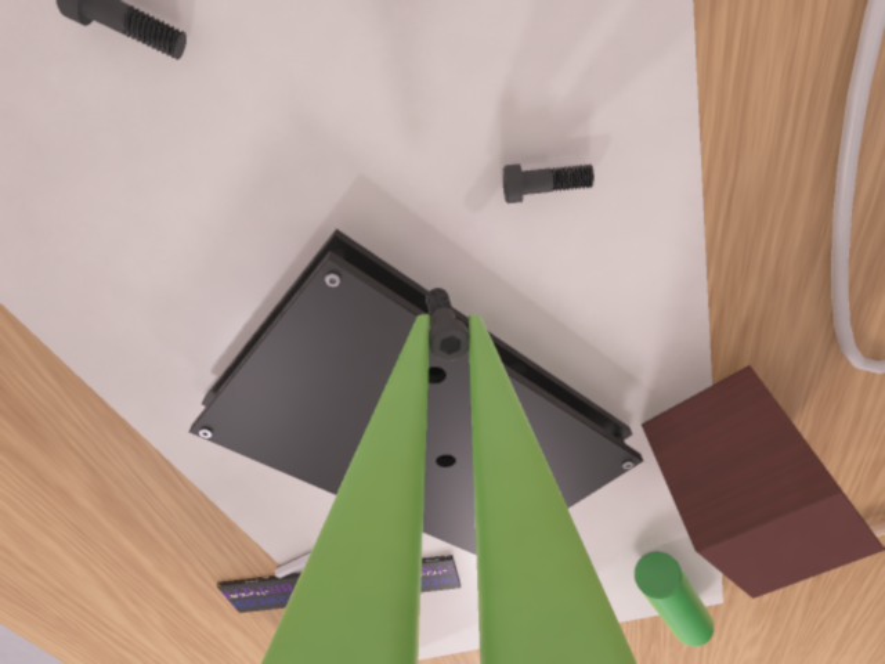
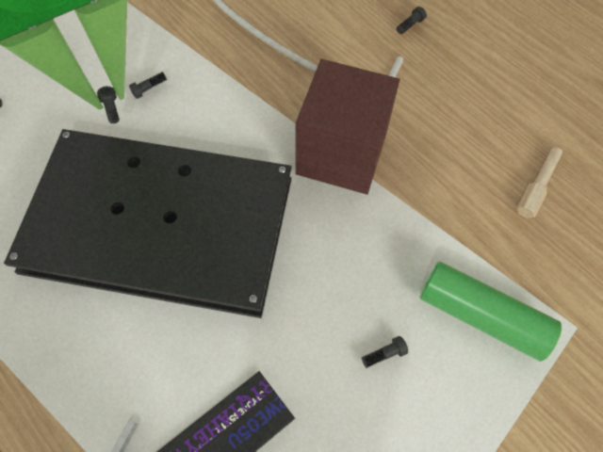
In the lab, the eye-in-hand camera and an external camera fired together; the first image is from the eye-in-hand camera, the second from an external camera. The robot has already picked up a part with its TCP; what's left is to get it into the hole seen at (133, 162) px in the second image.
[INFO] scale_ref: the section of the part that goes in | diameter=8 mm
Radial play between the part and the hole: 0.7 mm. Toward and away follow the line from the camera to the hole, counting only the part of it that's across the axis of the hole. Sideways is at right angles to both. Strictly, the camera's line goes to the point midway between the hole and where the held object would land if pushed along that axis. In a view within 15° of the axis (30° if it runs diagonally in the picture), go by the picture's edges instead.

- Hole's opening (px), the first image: (434, 375)
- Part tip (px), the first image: (437, 297)
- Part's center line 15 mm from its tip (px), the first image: (443, 320)
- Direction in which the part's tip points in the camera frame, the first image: [-0.16, -0.55, 0.82]
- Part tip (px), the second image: (114, 120)
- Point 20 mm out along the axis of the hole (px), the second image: (126, 146)
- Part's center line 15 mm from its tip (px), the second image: (109, 105)
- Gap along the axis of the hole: 2.9 mm
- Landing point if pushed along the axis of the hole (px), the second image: (115, 122)
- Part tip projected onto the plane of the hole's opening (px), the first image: (436, 292)

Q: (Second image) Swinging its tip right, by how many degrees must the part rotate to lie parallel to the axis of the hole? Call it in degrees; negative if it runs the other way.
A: 7

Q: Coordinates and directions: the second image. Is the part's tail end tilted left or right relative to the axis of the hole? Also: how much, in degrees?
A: 7° right

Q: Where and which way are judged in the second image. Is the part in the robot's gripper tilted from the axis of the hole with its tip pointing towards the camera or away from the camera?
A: Towards

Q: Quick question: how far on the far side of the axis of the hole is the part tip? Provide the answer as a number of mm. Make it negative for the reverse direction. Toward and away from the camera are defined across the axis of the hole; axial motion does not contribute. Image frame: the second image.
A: 38.2

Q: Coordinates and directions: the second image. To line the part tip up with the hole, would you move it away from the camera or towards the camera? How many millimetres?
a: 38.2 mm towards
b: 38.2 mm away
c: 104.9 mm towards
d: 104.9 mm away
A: a
